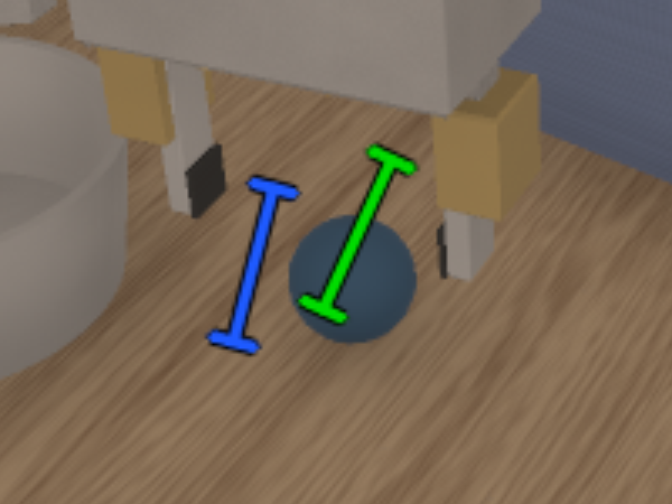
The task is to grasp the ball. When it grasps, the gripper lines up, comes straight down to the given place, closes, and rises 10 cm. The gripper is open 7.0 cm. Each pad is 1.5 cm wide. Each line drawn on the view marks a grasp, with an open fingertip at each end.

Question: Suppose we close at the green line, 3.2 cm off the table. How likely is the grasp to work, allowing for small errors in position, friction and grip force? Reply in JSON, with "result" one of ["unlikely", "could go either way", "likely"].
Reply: {"result": "unlikely"}
